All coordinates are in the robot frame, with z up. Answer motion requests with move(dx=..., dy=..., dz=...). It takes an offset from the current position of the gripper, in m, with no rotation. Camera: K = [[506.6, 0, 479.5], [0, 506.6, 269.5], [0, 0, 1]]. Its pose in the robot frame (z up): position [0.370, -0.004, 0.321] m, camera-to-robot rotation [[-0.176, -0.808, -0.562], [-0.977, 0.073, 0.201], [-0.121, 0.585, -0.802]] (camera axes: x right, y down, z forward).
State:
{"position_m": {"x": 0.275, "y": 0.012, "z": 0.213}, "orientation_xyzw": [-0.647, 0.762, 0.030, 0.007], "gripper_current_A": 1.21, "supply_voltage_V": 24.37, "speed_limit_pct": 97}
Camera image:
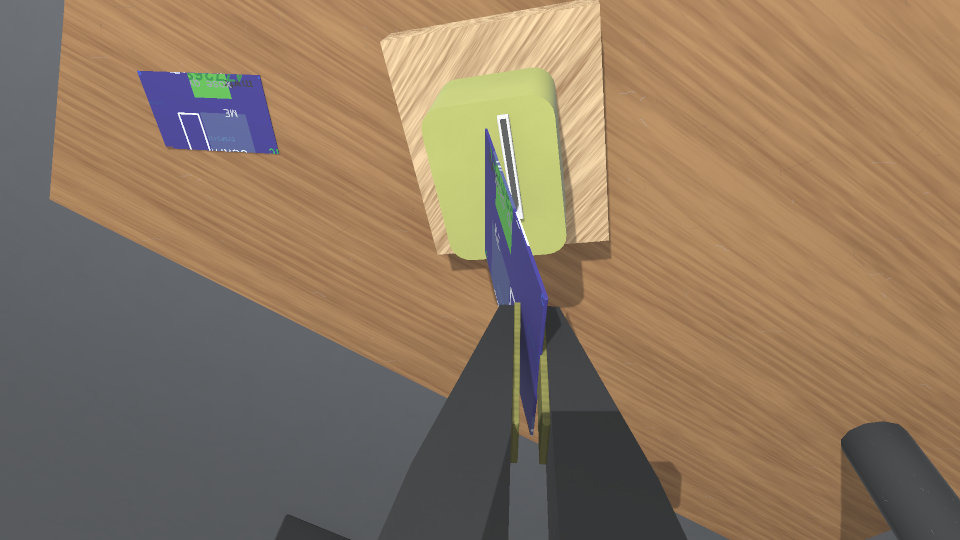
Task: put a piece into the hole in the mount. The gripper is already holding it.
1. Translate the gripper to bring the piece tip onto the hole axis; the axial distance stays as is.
move(dx=-0.025, dy=-0.001, dz=0.000)
